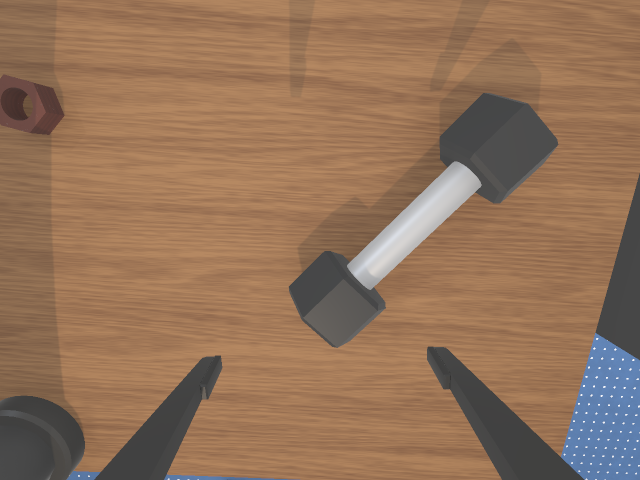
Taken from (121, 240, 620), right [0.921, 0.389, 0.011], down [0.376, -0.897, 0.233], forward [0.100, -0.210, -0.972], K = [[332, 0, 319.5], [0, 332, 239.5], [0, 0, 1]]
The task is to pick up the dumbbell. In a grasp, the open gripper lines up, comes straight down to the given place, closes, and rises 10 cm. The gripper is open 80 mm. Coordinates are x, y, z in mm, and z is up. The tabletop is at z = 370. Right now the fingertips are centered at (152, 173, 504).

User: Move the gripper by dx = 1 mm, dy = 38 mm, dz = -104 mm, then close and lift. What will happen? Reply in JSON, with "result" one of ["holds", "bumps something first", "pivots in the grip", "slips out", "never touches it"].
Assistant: {"result": "bumps something first"}
